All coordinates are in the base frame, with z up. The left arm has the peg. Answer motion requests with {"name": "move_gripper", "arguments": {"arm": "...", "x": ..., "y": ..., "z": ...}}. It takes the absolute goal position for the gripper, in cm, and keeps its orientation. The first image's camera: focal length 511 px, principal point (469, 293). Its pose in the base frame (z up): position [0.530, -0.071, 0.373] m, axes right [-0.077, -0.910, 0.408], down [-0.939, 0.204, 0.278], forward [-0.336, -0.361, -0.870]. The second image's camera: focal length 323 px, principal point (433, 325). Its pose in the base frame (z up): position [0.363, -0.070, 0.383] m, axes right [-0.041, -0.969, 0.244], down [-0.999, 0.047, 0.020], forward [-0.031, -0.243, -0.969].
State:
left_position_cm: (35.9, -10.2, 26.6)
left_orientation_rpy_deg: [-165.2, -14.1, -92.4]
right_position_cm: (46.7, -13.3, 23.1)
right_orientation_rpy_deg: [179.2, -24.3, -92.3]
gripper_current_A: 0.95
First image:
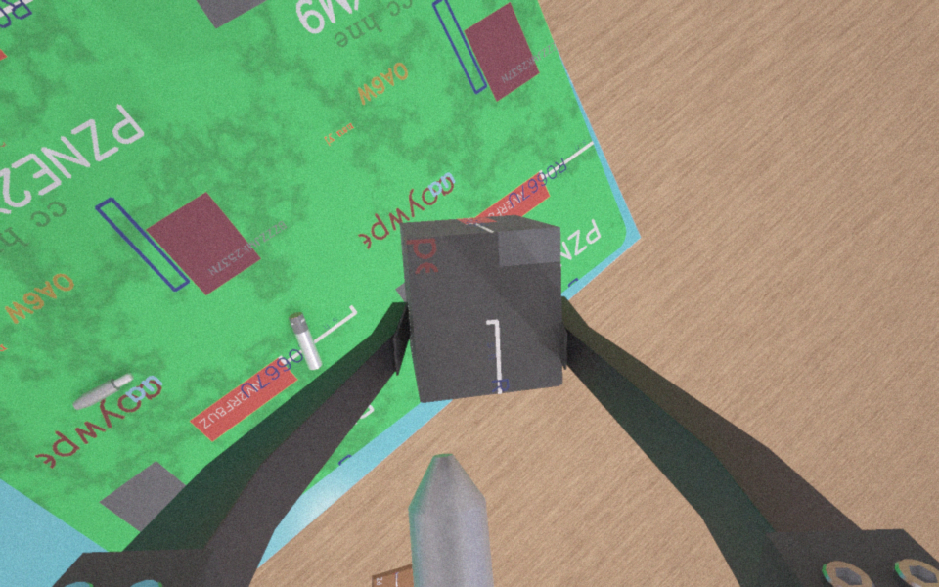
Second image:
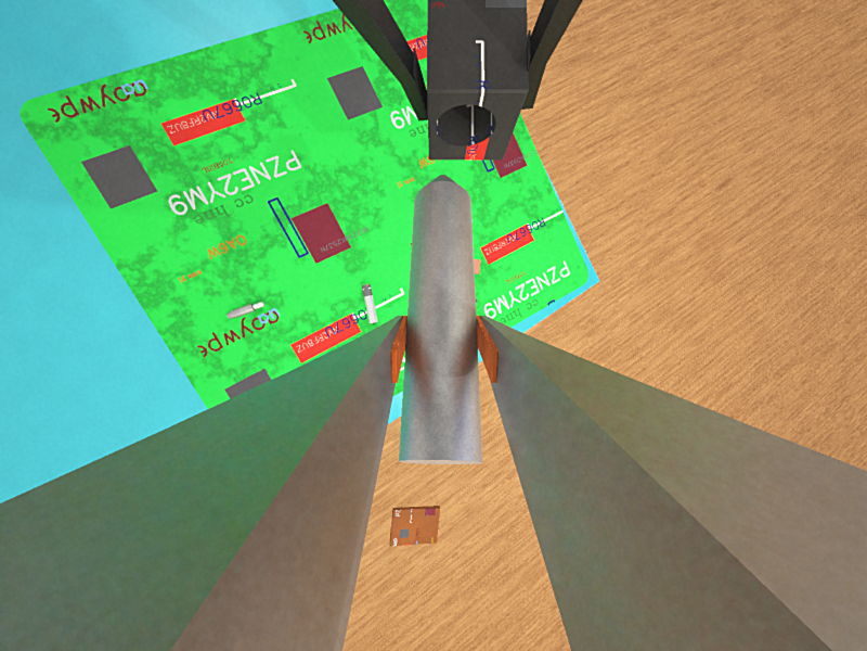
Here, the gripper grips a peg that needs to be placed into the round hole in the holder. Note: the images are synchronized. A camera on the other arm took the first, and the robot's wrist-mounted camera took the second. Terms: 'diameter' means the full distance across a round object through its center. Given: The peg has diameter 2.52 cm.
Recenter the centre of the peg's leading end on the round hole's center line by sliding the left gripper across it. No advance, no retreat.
{"name": "move_gripper", "arguments": {"arm": "left", "x": 35.8, "y": -11.3, "z": 26.6}}
